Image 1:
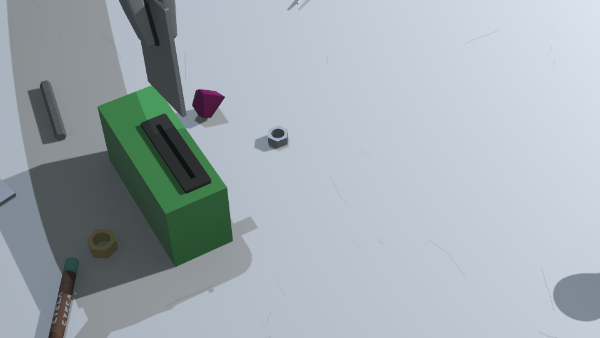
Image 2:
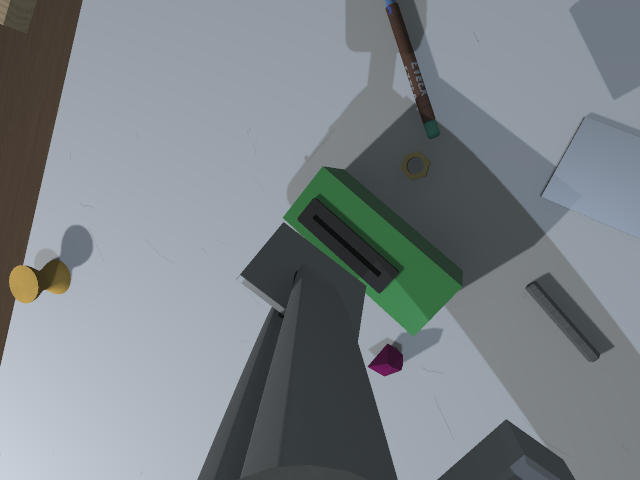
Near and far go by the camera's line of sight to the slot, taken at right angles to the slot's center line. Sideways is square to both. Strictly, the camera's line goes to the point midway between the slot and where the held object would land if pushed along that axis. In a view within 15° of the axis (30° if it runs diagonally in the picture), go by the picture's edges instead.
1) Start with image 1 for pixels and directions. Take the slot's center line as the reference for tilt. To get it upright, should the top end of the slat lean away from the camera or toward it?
toward
